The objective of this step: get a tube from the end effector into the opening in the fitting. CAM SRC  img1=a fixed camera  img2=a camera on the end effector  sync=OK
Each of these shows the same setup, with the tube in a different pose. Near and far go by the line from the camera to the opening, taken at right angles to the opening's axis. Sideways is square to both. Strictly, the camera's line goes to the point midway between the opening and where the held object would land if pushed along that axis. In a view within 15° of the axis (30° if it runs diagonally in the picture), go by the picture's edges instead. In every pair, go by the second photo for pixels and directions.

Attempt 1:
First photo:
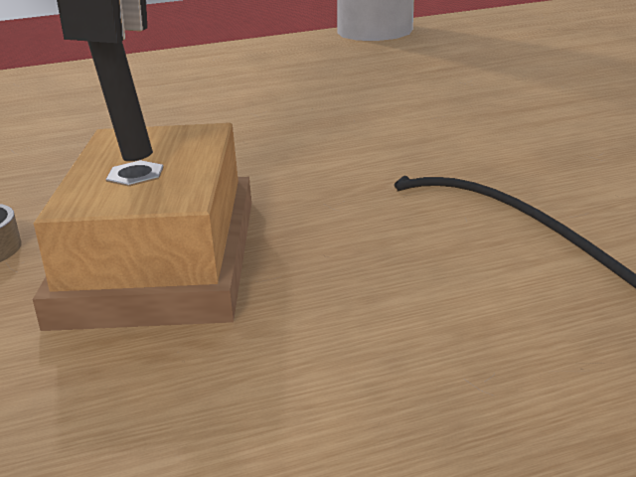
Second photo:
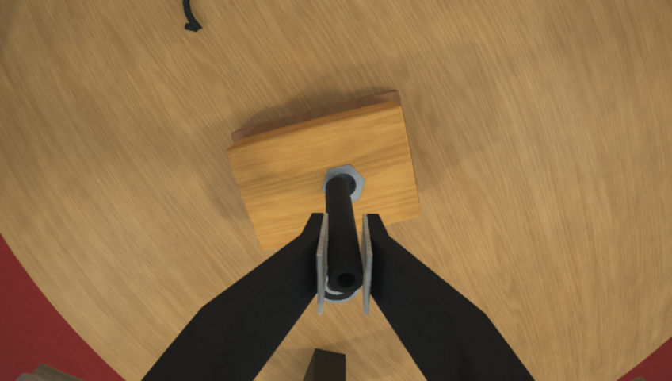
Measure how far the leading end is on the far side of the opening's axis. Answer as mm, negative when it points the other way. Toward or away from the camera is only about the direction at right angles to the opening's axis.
-0.8
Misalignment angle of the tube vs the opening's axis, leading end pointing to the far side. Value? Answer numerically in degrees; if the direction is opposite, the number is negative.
-6
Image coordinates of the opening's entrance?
[343, 185]

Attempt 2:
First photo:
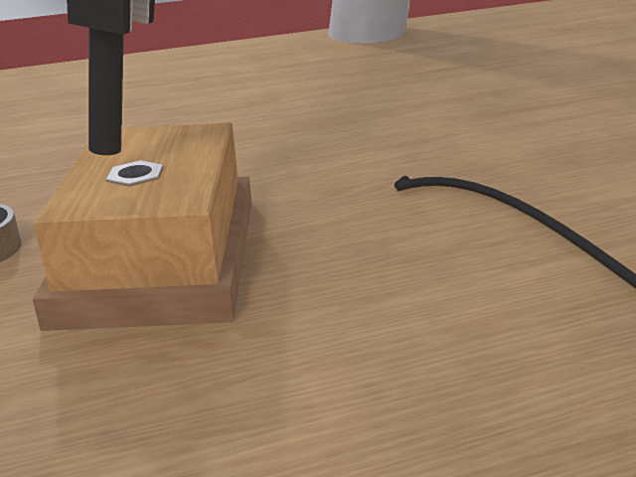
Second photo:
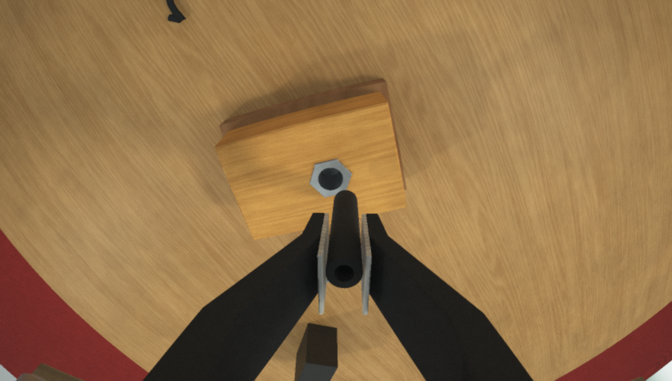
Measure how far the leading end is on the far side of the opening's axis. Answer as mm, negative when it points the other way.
8.0
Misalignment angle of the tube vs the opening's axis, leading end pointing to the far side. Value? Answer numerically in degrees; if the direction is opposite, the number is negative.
10
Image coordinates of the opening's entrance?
[330, 179]

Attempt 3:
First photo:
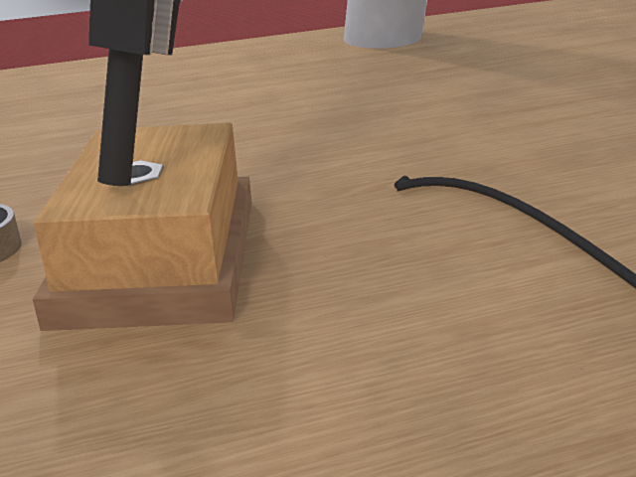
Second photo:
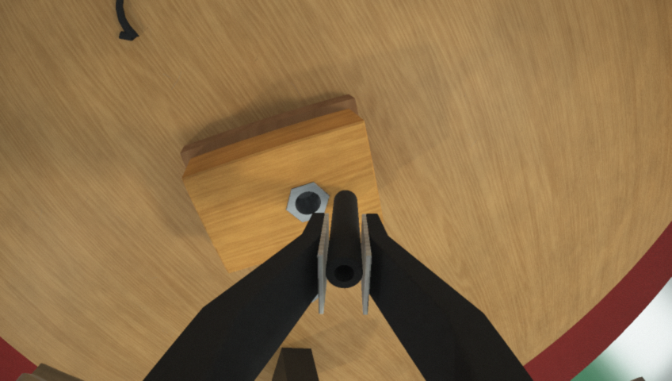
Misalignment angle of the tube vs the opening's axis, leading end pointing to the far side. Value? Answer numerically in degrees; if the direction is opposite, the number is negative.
13
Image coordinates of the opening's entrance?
[308, 203]

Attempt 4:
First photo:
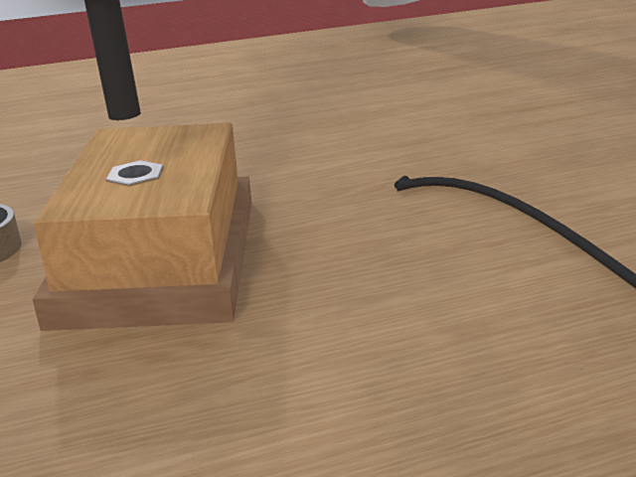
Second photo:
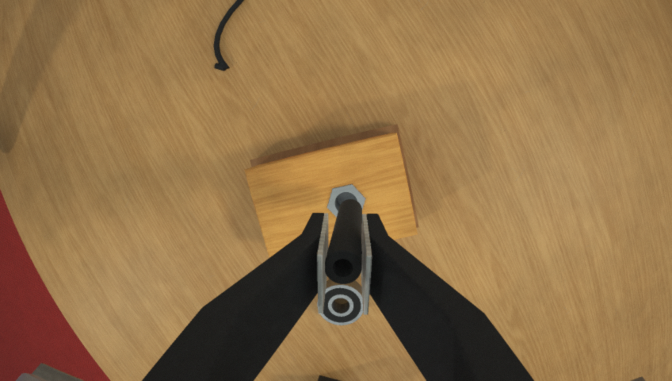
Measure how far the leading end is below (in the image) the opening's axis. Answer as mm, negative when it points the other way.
-1.5
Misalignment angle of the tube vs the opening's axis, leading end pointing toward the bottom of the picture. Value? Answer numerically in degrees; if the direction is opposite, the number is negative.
-2
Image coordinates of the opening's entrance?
[346, 203]
